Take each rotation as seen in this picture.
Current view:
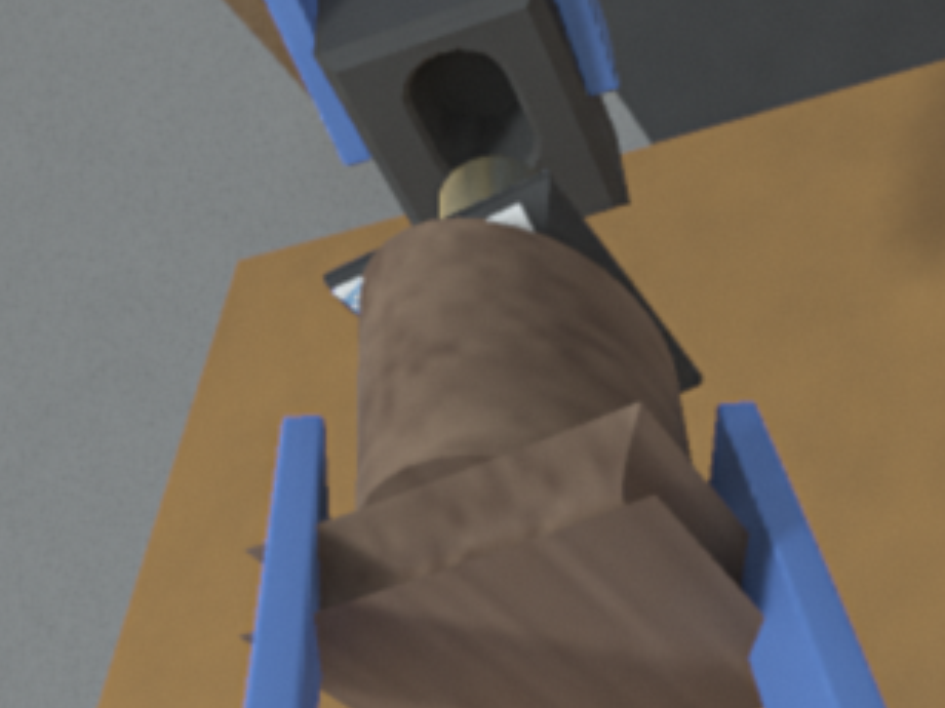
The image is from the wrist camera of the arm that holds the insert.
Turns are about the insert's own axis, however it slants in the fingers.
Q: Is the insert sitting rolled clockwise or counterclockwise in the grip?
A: counterclockwise

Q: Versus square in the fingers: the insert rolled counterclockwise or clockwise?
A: counterclockwise
